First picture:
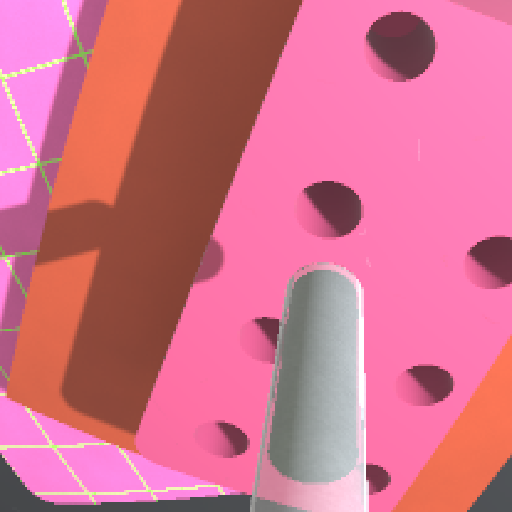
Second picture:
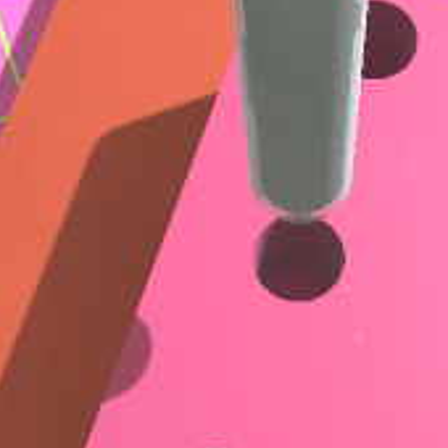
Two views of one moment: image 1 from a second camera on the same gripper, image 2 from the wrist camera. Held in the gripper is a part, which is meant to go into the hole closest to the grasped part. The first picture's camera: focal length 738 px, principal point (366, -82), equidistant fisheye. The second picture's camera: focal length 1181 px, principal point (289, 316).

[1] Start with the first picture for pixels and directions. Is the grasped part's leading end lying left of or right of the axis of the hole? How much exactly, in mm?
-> 1 mm right
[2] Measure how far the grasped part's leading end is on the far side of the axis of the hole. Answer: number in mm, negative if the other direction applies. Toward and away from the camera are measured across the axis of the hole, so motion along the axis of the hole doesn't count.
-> -1
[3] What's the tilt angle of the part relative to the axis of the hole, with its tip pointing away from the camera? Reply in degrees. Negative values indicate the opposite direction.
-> +3.6
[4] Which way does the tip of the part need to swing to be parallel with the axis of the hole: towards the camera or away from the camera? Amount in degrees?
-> 3.6° towards
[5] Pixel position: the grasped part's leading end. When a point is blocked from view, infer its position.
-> (324, 291)
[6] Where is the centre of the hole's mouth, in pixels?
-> (328, 210)
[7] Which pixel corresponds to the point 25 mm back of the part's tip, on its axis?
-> (318, 371)
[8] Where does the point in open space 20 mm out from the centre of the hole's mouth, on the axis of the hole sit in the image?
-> (324, 256)
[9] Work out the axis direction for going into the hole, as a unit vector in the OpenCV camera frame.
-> [-0.01, -0.10, 0.99]
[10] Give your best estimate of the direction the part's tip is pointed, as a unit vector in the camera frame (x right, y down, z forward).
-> [-0.01, -0.04, 1.00]
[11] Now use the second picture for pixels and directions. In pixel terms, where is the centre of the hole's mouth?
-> (298, 257)
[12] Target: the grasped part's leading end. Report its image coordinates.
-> (300, 179)
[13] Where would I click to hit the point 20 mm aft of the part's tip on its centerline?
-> (300, 109)
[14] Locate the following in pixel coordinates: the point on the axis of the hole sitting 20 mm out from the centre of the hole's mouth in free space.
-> (297, 217)
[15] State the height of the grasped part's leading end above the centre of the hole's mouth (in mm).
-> 34
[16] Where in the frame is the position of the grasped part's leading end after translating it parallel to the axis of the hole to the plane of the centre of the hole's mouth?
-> (302, 253)
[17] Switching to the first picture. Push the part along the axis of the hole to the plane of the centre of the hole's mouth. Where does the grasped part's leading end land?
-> (331, 207)
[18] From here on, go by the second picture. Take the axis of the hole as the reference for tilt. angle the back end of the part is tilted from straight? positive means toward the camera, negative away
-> -3.6°
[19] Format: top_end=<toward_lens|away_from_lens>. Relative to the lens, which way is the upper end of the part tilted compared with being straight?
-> top_end=away_from_lens
